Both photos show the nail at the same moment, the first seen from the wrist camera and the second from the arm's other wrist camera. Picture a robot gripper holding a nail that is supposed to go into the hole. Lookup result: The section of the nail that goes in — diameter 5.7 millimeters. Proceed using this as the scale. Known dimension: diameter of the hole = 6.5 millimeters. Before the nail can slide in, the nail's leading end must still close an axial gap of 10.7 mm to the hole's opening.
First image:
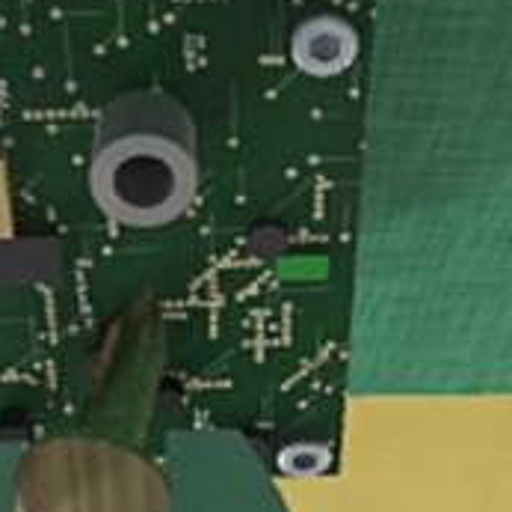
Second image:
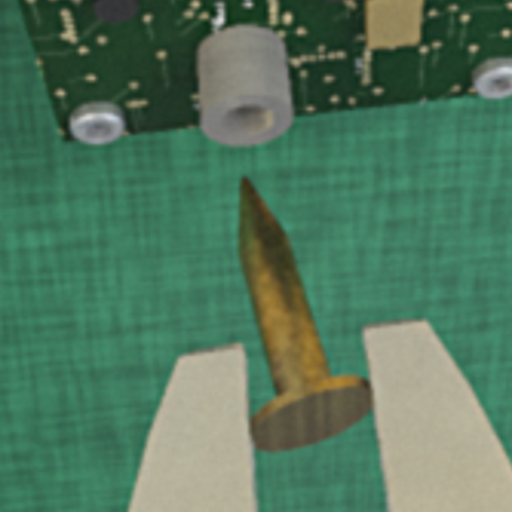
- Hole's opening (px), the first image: (143, 181)
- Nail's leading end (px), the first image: (153, 285)
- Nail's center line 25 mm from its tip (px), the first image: (96, 478)
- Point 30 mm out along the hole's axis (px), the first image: (138, 377)
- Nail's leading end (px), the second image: (243, 178)
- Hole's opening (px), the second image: (247, 120)
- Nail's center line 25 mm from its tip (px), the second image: (308, 400)
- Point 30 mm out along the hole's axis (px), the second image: (269, 373)
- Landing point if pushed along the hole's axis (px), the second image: (237, 96)
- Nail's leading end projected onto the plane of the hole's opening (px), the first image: (154, 224)
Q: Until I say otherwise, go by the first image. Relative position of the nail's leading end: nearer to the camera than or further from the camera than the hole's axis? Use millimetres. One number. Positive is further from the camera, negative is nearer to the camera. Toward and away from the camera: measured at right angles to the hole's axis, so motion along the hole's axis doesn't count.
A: 5.3
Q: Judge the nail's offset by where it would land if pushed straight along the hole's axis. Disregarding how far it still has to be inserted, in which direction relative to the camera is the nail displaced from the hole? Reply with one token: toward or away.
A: away
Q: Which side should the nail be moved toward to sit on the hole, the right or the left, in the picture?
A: left
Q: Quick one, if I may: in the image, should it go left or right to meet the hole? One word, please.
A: left
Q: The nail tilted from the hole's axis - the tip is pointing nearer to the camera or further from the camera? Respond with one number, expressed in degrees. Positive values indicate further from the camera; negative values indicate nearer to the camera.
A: -1.4
